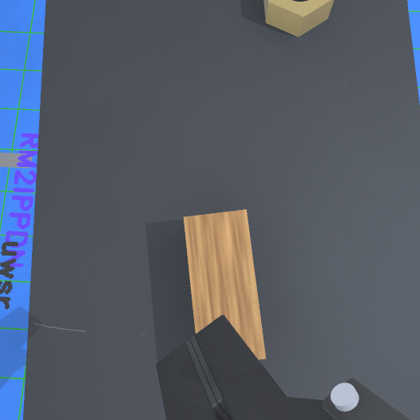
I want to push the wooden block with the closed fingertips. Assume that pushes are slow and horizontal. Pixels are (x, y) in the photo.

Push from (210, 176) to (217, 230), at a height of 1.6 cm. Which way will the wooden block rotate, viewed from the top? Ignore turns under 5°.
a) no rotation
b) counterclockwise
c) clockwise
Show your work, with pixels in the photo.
In the photo, it goes mostly down.
The center of mass is at (224, 286).
The push's line passes through the center of mass.
Pushing down, through the center of mass, slides it with almost no turn.
Answer: a
